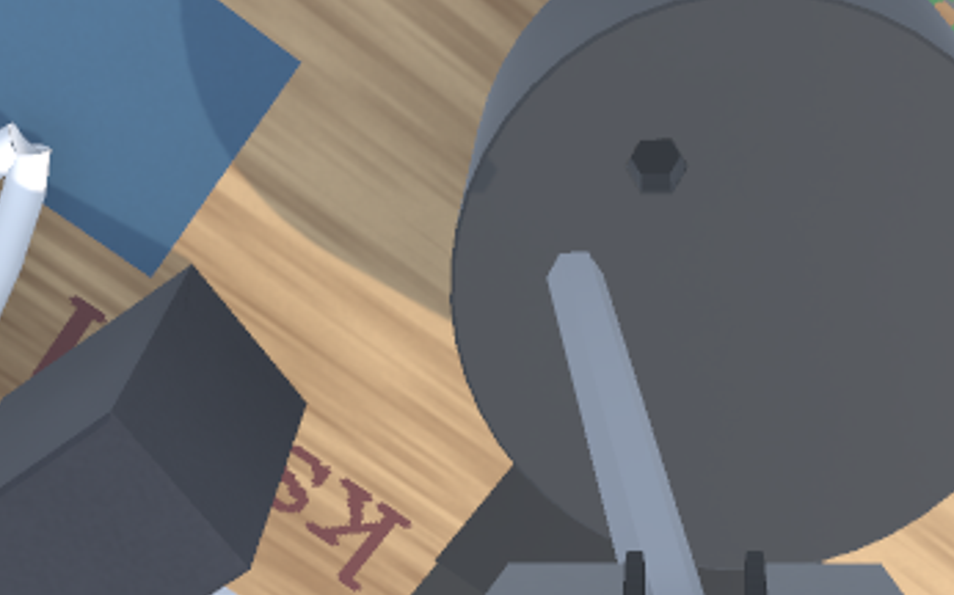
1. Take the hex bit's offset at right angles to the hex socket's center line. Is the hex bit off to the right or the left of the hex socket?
It's off to the left.
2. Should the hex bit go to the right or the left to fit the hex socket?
It should go to the right.
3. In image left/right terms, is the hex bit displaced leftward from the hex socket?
Yes
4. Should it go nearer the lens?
Yes
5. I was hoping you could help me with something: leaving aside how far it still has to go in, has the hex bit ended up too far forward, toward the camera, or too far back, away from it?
back
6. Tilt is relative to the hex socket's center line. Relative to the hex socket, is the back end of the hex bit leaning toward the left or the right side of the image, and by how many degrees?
Toward the right side, 7 degrees
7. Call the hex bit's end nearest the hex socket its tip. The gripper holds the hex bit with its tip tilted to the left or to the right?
The tip is tilted to the left.
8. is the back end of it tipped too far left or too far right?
right
